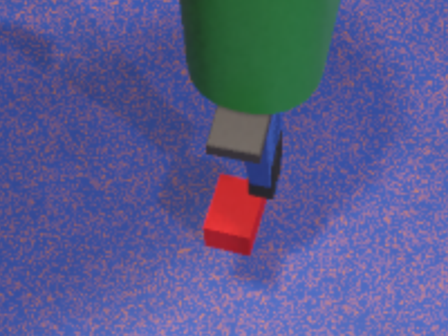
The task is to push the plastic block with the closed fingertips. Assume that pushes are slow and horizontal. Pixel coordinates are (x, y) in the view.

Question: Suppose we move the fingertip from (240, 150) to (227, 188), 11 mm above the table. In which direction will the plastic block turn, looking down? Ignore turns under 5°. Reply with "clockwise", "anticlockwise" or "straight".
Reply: anticlockwise

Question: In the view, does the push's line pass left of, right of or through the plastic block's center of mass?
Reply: Left of it

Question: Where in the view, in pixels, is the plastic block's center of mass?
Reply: (235, 215)

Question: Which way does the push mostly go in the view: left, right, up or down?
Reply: down
